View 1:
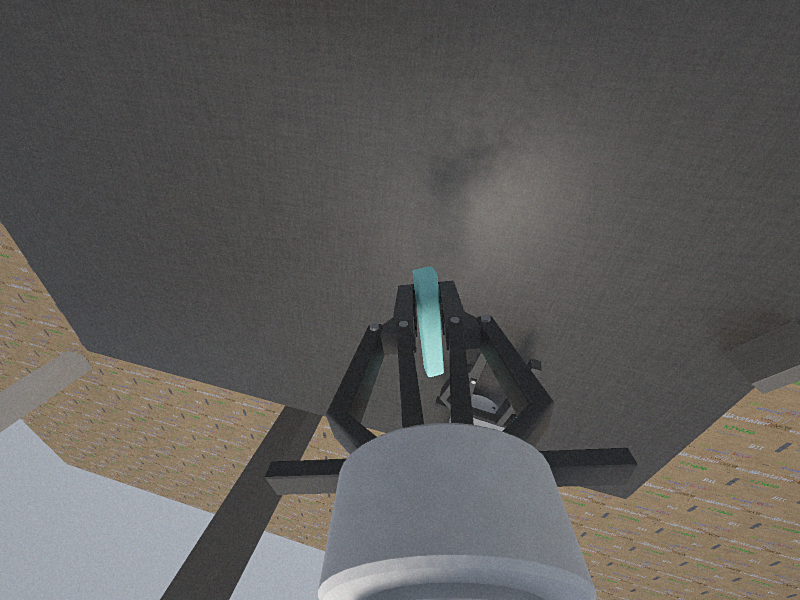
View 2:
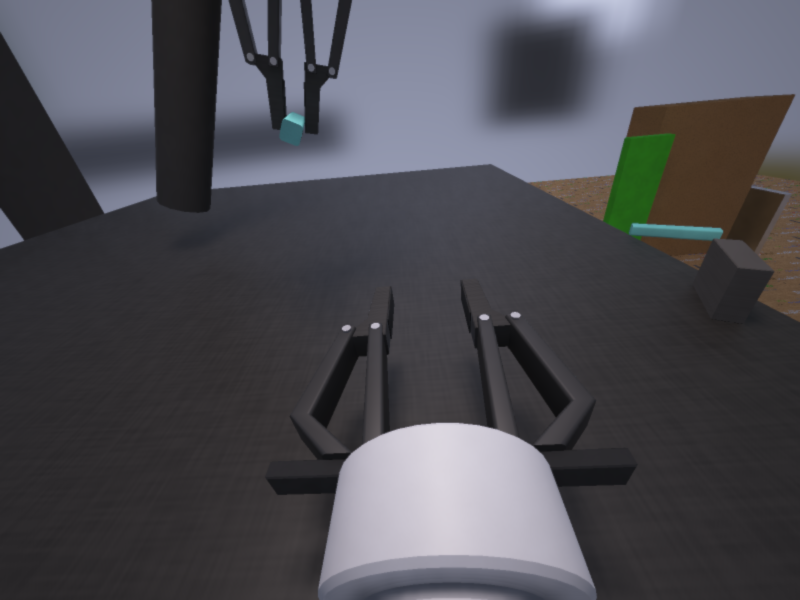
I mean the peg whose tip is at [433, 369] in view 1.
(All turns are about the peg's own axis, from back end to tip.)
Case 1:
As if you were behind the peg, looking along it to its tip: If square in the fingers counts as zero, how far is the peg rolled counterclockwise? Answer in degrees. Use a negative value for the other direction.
15

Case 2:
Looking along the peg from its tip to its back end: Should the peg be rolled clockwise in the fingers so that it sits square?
no

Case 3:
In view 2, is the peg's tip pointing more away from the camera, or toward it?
toward

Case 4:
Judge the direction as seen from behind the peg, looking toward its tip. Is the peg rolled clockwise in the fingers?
no
